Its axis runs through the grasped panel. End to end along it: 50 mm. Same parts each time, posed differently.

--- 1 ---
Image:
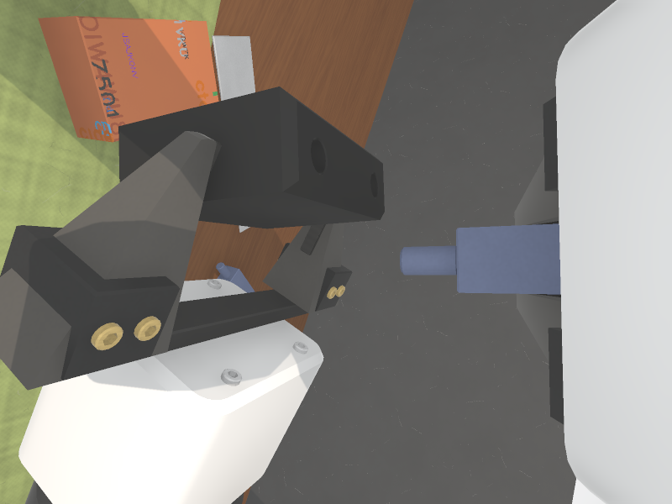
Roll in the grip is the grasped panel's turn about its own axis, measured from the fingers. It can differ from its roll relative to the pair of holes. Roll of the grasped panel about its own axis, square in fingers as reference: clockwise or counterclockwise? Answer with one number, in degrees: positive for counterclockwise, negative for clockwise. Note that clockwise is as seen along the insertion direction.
0
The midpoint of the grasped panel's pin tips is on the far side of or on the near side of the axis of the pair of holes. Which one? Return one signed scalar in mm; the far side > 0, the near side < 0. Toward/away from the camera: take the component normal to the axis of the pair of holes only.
16.0
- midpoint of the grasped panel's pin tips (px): (415, 260)
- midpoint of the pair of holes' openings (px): (351, 173)
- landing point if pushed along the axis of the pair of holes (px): (377, 262)
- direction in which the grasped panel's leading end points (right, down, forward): [-0.94, 0.02, 0.35]

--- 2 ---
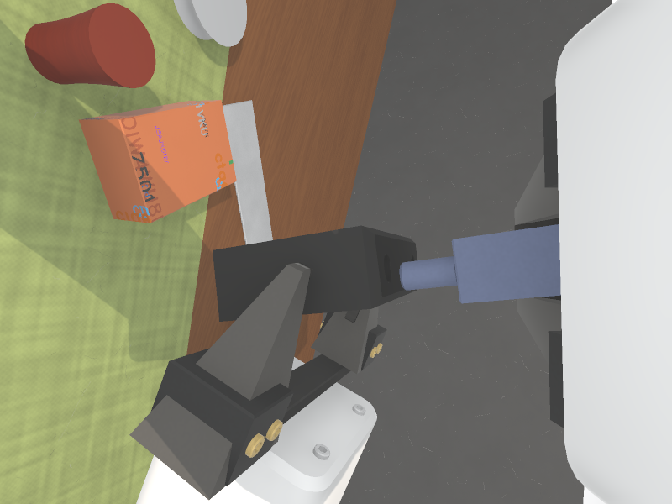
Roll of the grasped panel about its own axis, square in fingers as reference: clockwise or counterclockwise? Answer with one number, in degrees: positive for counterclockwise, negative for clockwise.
0
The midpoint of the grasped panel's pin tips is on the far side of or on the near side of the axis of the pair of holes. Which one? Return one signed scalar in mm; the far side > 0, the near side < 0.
-6.9
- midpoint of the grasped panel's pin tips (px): (416, 274)
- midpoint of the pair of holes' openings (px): (402, 267)
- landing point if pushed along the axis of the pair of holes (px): (399, 275)
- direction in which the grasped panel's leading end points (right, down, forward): [-0.93, 0.13, 0.35]

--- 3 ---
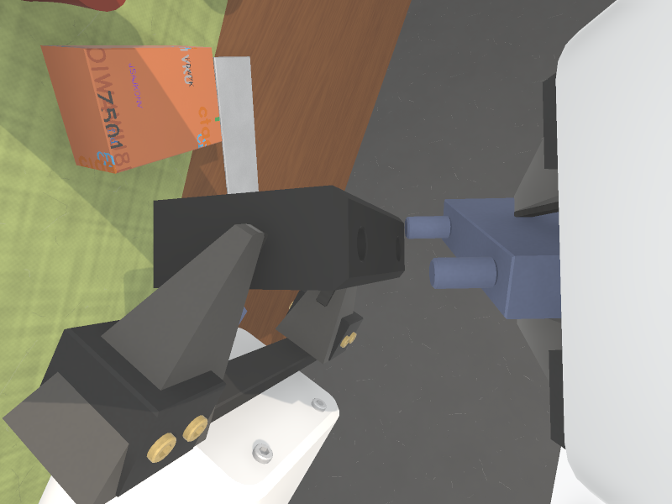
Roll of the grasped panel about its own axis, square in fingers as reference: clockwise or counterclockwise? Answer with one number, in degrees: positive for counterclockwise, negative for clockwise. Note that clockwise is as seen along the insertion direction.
21
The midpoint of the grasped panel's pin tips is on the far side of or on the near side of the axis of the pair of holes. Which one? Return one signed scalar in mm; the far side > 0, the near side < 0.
4.2
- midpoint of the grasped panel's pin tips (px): (416, 246)
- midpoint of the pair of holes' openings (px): (383, 246)
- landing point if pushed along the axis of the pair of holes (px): (387, 247)
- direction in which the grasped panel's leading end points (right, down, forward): [-1.00, 0.02, 0.01]

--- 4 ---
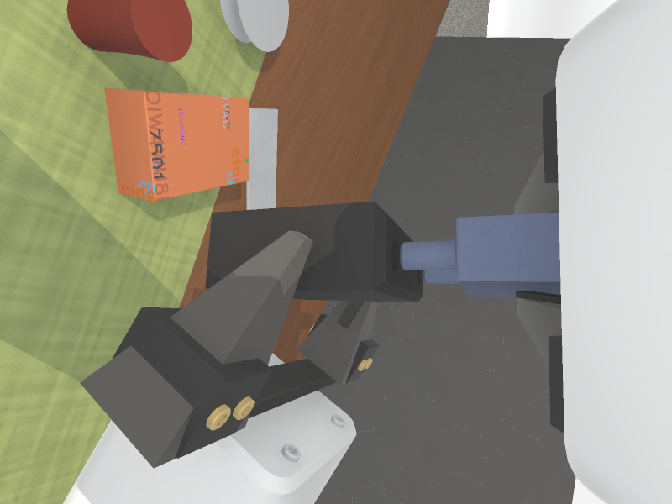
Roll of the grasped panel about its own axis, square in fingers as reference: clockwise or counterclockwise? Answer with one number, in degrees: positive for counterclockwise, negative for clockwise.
-8
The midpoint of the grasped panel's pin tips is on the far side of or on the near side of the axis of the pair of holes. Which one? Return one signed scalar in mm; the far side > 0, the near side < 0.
-0.1
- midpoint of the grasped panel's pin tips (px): (415, 265)
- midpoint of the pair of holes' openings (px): (409, 266)
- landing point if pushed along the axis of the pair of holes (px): (409, 265)
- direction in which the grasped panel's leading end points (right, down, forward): [-0.94, 0.02, 0.35]

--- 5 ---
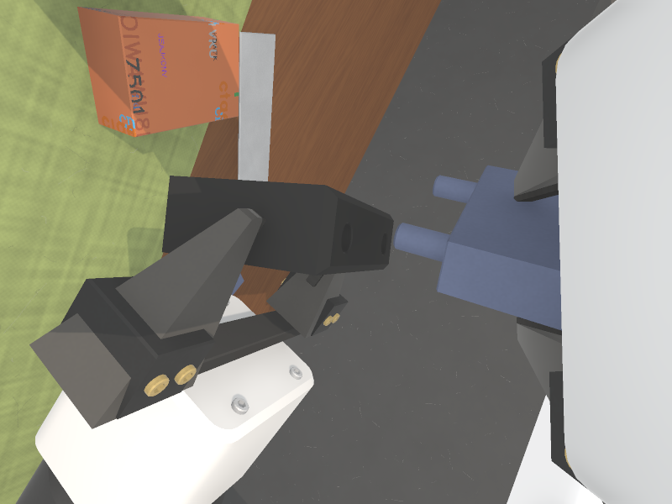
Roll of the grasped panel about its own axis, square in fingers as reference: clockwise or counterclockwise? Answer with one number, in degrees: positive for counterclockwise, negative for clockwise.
30
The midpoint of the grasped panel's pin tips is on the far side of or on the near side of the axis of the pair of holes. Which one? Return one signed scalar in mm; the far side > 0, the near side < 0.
4.7
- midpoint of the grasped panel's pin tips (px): (418, 207)
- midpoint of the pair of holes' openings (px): (368, 241)
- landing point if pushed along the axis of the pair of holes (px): (377, 203)
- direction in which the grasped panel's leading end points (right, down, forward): [-0.90, -0.27, 0.35]

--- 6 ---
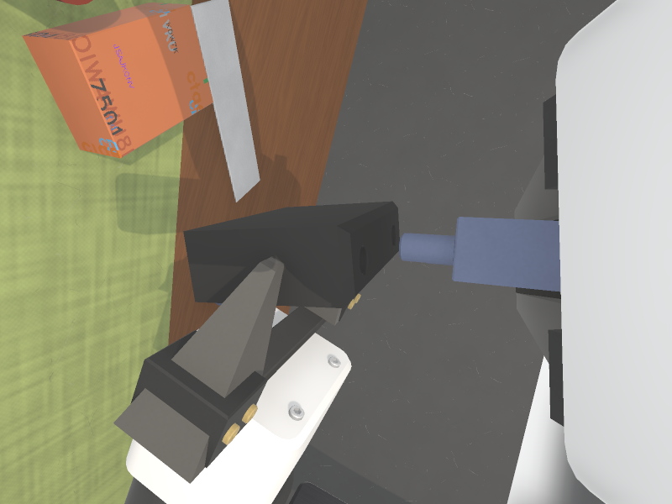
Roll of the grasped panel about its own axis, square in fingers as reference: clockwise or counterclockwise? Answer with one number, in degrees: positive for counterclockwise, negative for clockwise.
-1
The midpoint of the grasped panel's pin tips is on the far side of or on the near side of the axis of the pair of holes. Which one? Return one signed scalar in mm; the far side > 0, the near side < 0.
-2.5
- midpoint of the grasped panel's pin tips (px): (415, 250)
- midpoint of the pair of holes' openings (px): (381, 246)
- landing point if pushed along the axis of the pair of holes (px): (379, 250)
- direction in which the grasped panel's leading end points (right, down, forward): [-0.93, -0.08, 0.37]

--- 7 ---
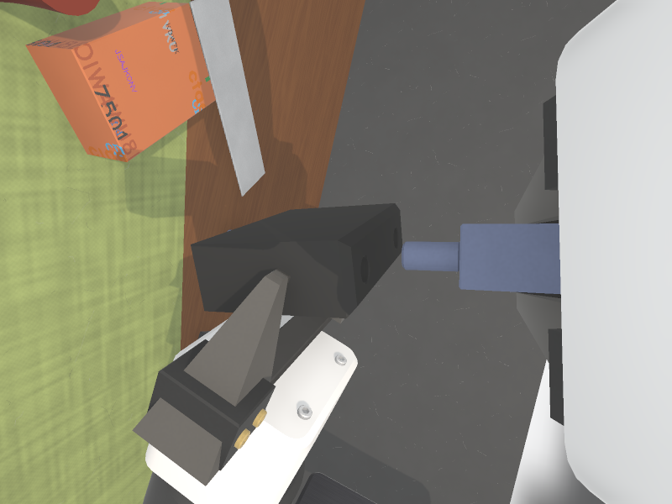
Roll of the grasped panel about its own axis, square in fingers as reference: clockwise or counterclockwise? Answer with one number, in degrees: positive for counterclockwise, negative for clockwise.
0
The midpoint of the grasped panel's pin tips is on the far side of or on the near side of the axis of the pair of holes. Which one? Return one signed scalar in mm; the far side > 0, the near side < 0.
-6.4
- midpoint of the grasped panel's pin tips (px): (414, 256)
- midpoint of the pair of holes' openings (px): (383, 251)
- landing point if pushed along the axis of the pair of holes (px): (377, 256)
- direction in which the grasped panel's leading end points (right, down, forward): [-0.95, -0.02, 0.33]
